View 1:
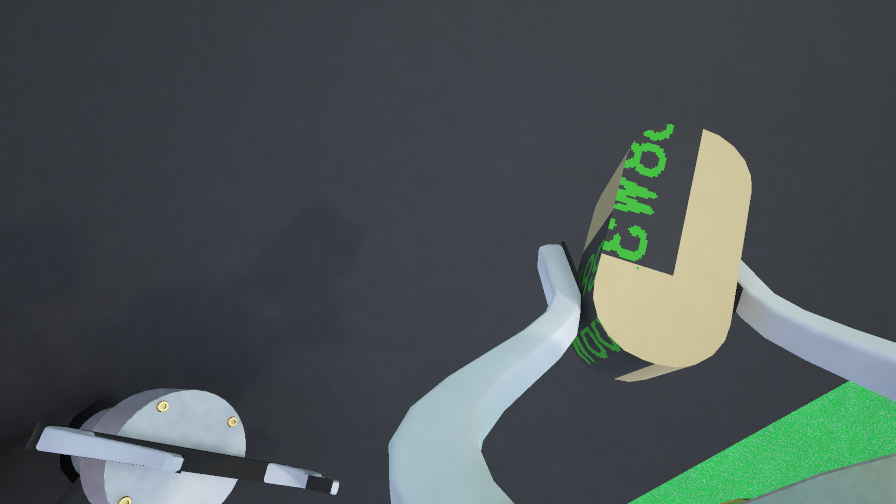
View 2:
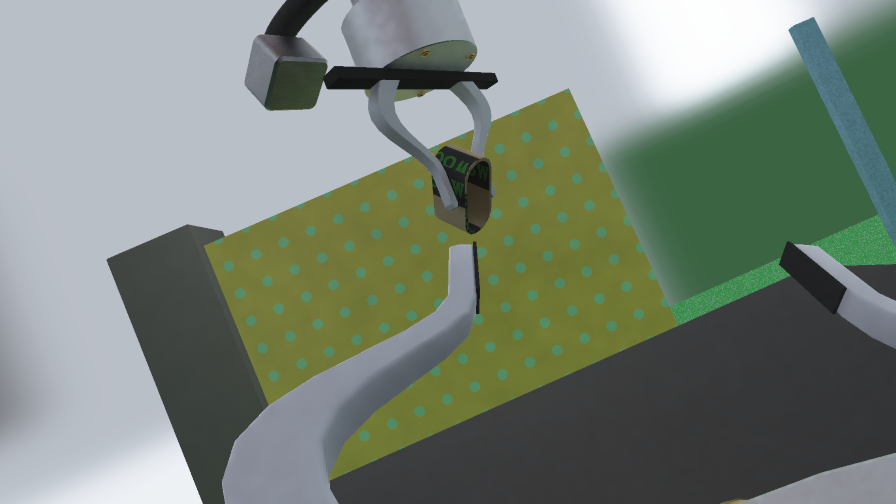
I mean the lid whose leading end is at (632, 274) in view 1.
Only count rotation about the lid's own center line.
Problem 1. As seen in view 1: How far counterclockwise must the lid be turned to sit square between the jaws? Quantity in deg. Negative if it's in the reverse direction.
19
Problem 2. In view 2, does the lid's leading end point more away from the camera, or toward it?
Toward
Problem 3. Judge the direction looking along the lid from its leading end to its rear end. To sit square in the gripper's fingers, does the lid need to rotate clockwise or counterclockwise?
Clockwise
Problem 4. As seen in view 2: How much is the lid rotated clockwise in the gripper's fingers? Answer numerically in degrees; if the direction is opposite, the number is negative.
-19
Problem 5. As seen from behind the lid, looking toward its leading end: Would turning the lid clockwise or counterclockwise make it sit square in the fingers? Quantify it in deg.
Counterclockwise, 19°
